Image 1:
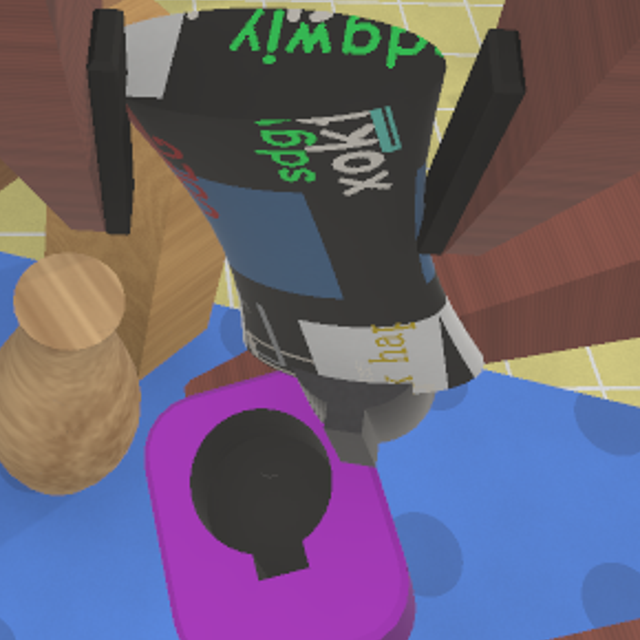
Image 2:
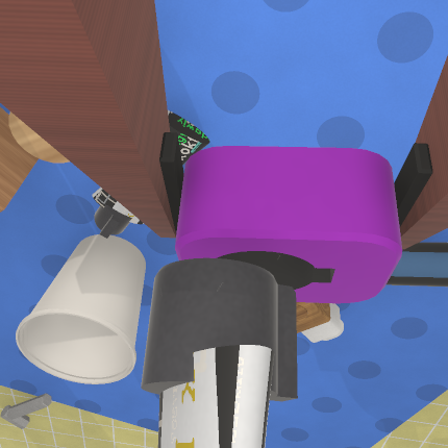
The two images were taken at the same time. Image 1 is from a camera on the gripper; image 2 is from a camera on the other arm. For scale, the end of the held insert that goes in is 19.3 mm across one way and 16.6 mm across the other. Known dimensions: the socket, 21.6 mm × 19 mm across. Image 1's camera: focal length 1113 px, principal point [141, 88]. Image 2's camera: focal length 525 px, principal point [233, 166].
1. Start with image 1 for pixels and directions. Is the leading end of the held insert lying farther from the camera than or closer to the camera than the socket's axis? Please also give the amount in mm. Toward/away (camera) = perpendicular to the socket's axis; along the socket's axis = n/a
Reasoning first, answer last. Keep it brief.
Image 1: tip at [370, 380], socket at [260, 479]
Image 2: tip at [216, 278], socket at [261, 273]
Let g be the gap along the axis, d the offset away from image 1's camera, and s the offset to the right in image 1
s ≈ 18.0 mm
In image 1 it looks 3.3 mm out along the axis: 0.32 g + 0.93 d - 0.17 s = 3.3
In image 2 it looks 0.9 mm out along the axis: 0.93 g + 0.04 d - 0.36 s = 0.9
Solving: g = 7.8 mm, d = 4.2 mm
Final answer: 4.2 mm farther

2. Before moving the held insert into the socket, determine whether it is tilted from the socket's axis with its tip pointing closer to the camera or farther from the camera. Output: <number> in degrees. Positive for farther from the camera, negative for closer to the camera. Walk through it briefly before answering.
If it were straight, the held insert would be seen about 21° from end-on
It's seen about 20° from end-on
Its tail end leans 21 - 20 = 1° closer to the camera, so its tip points farther from the camera
Final answer: +1

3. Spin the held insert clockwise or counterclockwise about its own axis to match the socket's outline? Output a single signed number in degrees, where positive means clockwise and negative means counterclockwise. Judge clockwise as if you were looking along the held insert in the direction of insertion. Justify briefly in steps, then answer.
Across its tip, its midline runs from [310, 372] to [433, 388]
Matched to the socket, that would run from [311, 397] to [429, 362]
So it's rolled about 25° clockwise
Final answer: -25

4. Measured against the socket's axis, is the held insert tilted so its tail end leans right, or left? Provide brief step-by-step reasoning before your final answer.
Tip at [370, 380]
50 mm back along its center line: [303, 196]
If it were straight, that would be at [323, 185]
The difference has a component of 23.0 px left
At about 10.81 px/mm, that's 23.0 / 10.81 = 2.1 mm
Its tail end leans asin(2.1 / 50) = 2° that way, so its tip points right
Final answer: left

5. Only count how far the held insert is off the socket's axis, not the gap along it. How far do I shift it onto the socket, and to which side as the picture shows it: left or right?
18.0 mm to the left

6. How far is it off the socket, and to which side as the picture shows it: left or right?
18.0 mm to the right
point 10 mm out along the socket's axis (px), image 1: [246, 455]
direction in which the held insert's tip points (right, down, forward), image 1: [0.29, 0.55, 0.79]
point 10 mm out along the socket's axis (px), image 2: [259, 332]
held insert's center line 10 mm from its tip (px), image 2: [211, 355]
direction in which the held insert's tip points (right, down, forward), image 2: [0.04, -0.86, 0.50]
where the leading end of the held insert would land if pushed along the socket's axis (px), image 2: [220, 226]
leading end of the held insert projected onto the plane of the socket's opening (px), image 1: [375, 401]

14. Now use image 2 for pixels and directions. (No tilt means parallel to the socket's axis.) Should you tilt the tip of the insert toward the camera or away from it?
away
